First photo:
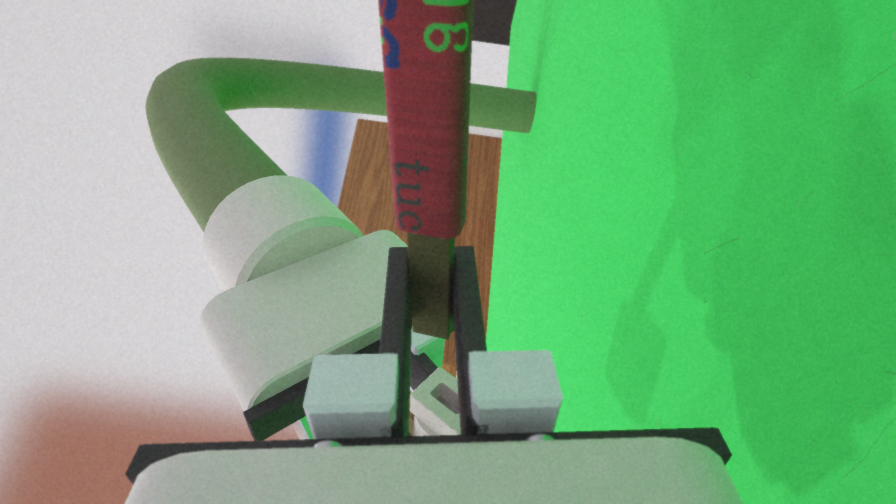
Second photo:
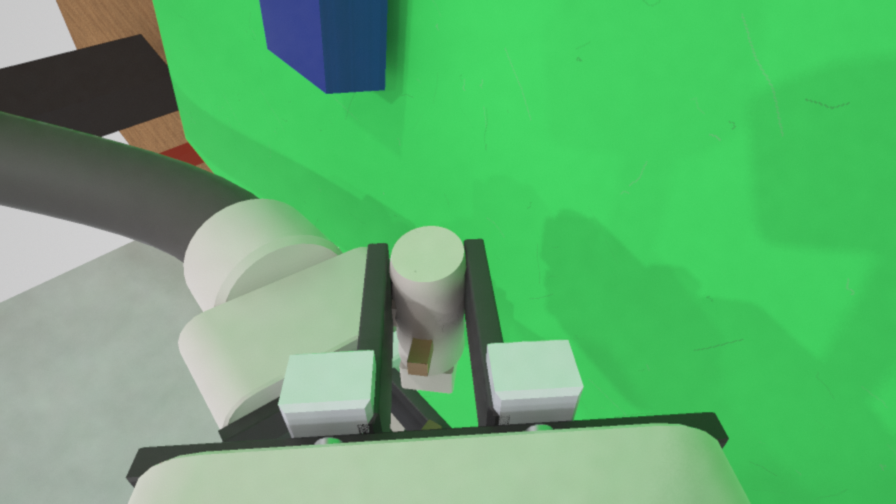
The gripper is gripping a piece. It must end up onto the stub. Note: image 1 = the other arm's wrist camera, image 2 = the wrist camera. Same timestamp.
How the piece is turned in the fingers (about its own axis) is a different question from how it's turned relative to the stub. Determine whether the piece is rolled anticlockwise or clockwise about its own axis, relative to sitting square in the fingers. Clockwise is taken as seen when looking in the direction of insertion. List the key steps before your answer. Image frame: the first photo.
Across its leading end, its midline runs from (424, 379) to (474, 417)
Square in the fingers, that would run from (429, 376) to (469, 421)
So it's rolled about 12° clockwise
=> clockwise

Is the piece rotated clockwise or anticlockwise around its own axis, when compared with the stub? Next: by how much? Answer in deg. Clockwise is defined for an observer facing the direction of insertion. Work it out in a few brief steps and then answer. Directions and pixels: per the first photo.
Across its leading end, its midline runs from (424, 379) to (474, 417)
Matched to the stub, that would run from (418, 389) to (480, 406)
So it's rolled about 24° anticlockwise
=> anticlockwise, 24°

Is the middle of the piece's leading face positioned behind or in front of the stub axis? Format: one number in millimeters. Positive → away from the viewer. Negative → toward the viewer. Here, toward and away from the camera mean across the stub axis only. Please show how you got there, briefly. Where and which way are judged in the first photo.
The first photo: leading end at (448, 398), stub at (432, 329)
The second photo: leading end at (432, 362), stub at (426, 435)
Let g be the gap along the axis, d the offset away from the first photo's camera, and s the offset to the right in the first photo
s ≈ 4.6 mm
In the first photo it looks 21.4 mm out along the axis: 0.66 g - 0.75 d + 0.02 s = 21.4
In the second photo it looks 1.6 mm across the axis (right is positive): 0.64 d + 0.77 s = 1.6
Solving: g = 28.8 mm, d = -3.0 mm
=> -3.0

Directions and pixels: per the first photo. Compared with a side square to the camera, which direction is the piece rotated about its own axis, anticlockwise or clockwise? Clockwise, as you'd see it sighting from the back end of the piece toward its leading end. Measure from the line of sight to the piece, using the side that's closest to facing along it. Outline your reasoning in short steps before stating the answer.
Across its leading end, its midline runs from (424, 379) to (474, 417)
Square to the camera, that would run from (417, 393) to (480, 402)
So it's rolled about 33° anticlockwise
=> anticlockwise

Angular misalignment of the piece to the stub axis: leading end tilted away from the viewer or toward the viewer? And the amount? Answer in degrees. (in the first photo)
toward, 1°
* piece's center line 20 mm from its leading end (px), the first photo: (444, 431)
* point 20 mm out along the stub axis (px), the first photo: (433, 372)
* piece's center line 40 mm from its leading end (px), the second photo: (428, 259)
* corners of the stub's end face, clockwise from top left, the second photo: (429, 419), (442, 426), (424, 451), (410, 443)
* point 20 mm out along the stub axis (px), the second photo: (426, 396)
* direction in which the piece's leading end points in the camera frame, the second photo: [0.01, 0.77, 0.64]
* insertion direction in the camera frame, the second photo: [-0.03, 0.80, 0.59]
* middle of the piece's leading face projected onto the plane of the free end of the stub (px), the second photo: (431, 420)
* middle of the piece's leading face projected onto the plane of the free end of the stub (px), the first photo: (449, 337)
